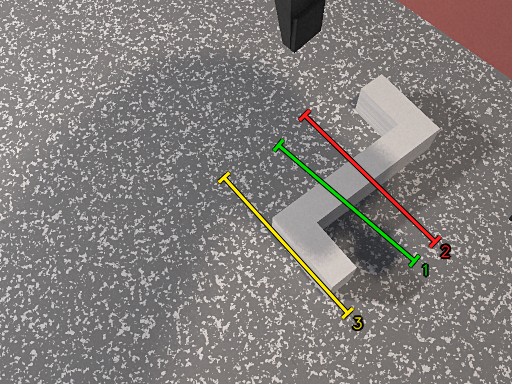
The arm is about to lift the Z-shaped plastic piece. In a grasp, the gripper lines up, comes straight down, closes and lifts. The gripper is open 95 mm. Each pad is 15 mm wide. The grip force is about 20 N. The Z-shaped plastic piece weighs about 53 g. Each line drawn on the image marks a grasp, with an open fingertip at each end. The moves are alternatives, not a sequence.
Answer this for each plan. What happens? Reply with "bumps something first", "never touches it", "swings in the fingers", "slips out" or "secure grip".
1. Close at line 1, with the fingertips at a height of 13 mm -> secure grip
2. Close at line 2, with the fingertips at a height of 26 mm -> never touches it
